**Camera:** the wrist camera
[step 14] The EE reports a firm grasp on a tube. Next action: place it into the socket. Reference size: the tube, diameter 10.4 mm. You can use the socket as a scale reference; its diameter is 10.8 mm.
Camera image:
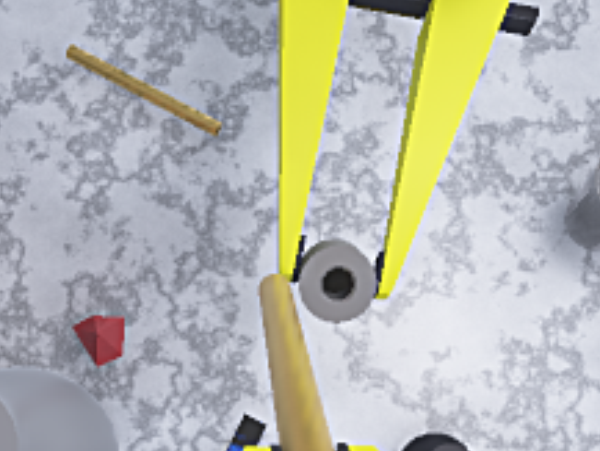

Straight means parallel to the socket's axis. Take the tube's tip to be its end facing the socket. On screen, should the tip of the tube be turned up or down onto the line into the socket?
down
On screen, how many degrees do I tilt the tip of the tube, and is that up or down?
8°, down
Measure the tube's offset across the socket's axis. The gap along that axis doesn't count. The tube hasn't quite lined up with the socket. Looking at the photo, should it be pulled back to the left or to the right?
It should be pulled back to the right.
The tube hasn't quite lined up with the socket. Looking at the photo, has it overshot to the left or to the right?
It has overshot to the left.
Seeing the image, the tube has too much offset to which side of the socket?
The left
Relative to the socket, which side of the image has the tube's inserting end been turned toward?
Left
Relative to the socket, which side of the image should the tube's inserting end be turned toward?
Right
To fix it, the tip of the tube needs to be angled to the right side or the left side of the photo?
It needs to be angled to the right side.
